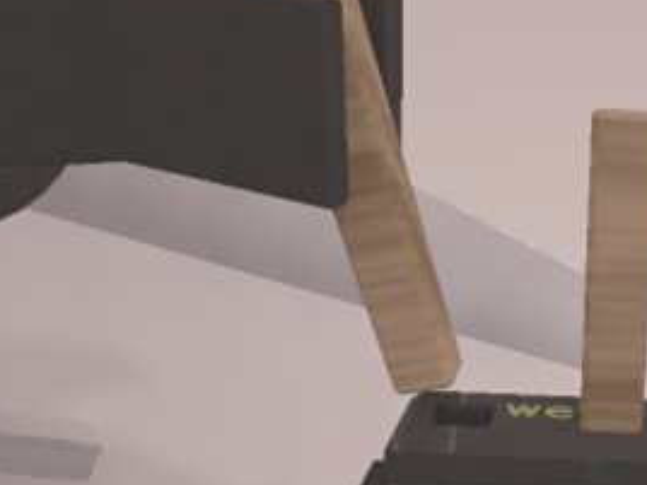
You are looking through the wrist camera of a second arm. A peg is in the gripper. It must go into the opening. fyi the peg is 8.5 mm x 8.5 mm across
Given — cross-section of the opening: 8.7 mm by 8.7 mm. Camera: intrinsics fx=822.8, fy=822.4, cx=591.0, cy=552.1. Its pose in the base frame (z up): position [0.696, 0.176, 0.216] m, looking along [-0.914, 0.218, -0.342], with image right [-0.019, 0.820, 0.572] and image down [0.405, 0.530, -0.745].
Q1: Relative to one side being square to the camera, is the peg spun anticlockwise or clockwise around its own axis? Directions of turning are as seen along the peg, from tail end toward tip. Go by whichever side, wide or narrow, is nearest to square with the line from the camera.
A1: clockwise
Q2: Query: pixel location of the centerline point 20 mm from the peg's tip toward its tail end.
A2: (383, 230)
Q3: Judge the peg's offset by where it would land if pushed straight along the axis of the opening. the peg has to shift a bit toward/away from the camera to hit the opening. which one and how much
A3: toward, 1.7 mm
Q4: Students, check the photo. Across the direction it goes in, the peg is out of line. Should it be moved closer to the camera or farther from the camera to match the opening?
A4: Closer
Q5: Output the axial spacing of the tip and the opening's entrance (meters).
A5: 0.0044
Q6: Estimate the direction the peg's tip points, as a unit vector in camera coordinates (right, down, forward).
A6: [0.18, 0.81, 0.56]
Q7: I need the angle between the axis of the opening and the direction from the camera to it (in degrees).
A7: 68.0
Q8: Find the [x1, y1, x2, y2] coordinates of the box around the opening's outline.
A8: [425, 401, 496, 427]
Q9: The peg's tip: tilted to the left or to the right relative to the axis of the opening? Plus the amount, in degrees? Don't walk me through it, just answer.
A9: 13.4° right
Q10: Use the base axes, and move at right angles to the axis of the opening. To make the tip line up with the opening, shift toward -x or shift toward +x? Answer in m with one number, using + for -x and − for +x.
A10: -0.0008
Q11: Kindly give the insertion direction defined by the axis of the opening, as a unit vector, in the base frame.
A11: [-0.13, 0.53, -0.84]
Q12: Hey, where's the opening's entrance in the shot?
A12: (462, 414)
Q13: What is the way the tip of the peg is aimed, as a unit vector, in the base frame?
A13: [-0.19, 0.70, -0.69]
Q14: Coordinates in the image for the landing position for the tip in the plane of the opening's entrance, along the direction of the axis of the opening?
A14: (432, 410)
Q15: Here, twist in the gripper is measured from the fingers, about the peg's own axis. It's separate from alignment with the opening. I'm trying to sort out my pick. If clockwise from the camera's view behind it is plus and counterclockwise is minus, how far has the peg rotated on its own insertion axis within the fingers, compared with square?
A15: -12.4°
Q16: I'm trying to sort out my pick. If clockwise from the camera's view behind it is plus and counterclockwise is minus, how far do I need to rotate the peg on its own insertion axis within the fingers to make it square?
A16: 12.4°
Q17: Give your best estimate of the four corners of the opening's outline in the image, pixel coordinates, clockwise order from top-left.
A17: (435, 401), (496, 403), (490, 427), (425, 424)
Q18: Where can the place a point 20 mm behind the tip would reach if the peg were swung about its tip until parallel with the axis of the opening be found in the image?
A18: (420, 226)
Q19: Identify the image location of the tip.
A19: (430, 380)
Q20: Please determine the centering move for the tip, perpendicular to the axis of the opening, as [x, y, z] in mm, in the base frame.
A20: [0.8, 3.7, 2.2]
